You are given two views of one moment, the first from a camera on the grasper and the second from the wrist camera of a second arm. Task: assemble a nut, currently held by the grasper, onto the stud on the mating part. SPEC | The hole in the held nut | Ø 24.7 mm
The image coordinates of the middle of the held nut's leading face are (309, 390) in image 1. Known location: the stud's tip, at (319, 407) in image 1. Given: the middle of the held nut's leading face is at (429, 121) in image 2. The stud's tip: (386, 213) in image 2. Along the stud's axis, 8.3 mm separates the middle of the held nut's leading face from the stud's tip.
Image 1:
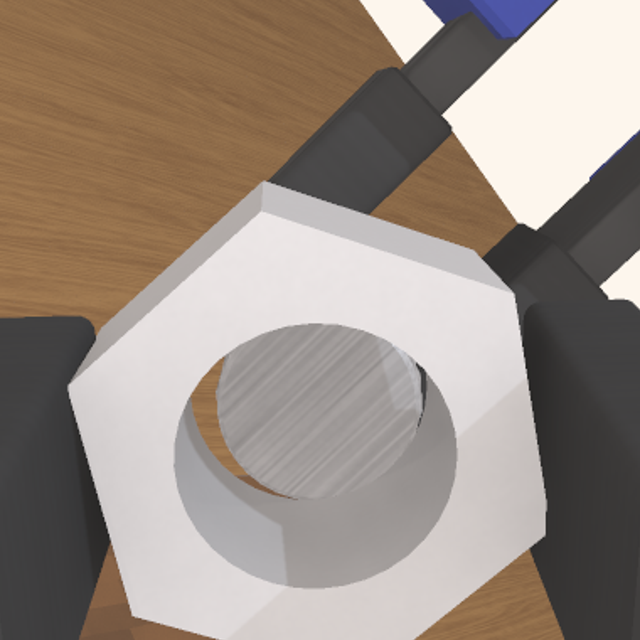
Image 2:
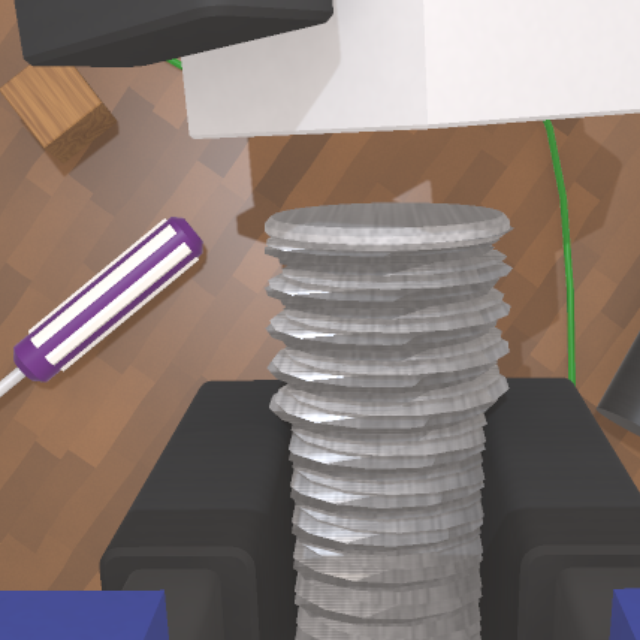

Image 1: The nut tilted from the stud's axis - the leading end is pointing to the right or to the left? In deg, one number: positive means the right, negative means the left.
-2

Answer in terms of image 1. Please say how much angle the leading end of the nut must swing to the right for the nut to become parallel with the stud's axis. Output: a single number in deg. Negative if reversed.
2

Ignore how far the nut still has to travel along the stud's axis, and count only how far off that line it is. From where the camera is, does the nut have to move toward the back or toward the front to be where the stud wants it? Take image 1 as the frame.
back

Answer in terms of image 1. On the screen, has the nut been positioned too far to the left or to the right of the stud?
It has been positioned too far to the left.

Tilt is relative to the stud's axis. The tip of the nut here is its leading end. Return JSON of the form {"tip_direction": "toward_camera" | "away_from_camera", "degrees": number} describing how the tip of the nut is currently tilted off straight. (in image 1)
{"tip_direction": "toward_camera", "degrees": 2}

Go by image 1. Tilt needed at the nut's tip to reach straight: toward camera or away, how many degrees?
Away, 2°
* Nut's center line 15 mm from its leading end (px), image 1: (314, 439)
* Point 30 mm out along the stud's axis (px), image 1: (322, 505)
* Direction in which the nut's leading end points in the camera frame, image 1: [-0.04, -0.30, 0.95]
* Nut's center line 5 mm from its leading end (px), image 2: (427, 62)
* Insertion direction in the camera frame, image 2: [0.02, 0.95, 0.32]
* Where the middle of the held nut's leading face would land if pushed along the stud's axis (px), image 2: (428, 216)
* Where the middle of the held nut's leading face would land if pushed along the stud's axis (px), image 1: (308, 370)

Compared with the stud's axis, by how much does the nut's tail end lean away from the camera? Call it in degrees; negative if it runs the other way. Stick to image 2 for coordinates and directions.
0

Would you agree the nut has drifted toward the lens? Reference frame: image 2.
Yes
